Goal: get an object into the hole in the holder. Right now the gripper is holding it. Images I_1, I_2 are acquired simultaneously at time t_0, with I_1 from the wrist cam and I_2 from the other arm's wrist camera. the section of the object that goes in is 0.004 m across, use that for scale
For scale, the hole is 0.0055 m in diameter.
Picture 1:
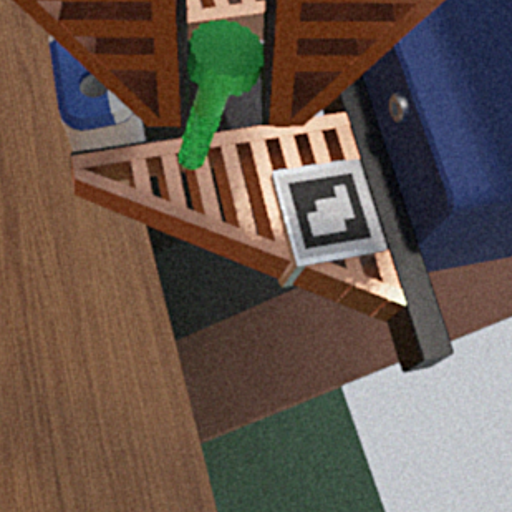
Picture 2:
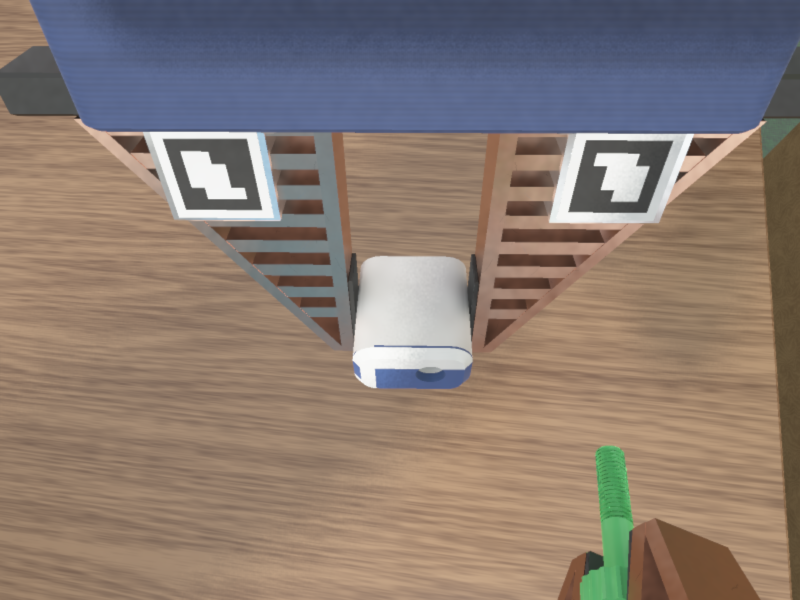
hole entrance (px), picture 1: [94, 83]
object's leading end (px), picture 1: [191, 158]
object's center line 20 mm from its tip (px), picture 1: [222, 63]
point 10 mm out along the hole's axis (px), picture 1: [87, 55]
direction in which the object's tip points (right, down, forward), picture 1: [-0.20, 0.67, 0.71]
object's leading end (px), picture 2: [609, 453]
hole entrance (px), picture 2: [430, 374]
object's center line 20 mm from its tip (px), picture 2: [624, 594]
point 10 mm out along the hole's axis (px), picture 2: [431, 425]
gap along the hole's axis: 20 mm
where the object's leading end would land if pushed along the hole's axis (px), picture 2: [583, 338]
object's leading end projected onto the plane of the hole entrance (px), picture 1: [194, 205]
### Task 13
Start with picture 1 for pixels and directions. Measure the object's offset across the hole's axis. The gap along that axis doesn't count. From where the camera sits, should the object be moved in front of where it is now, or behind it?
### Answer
behind
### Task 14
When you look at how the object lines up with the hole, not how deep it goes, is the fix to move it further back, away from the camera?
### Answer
Yes
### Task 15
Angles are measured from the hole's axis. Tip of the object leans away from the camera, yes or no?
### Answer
No
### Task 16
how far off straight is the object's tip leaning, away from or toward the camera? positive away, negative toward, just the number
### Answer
-12°
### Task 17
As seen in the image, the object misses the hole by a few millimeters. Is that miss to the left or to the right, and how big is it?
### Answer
To the right, 12 mm
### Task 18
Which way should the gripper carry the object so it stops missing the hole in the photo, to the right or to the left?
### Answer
It should carry it to the left.
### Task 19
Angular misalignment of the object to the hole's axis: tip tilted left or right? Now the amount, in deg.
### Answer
left, 15°
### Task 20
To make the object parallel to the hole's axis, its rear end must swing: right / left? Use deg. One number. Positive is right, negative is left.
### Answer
-15
